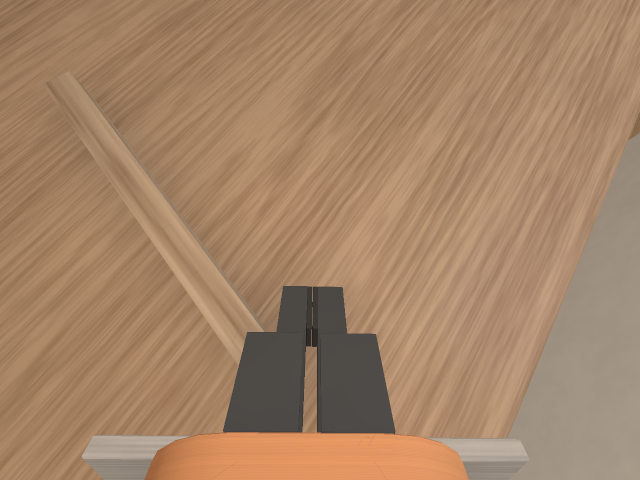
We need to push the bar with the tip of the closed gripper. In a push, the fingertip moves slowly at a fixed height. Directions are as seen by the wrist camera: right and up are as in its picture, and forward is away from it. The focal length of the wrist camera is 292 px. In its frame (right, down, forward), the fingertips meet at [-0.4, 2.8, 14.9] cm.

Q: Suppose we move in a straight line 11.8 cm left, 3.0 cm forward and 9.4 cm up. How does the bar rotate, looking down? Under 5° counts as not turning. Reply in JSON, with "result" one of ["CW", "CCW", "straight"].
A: {"result": "straight"}

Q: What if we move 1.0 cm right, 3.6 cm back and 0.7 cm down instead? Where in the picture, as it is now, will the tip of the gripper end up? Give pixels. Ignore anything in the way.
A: [335, 331]

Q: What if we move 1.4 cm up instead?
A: [312, 268]

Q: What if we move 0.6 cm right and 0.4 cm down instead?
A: [325, 302]

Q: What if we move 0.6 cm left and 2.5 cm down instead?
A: [301, 344]

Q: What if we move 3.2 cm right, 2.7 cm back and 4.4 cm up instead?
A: [386, 202]
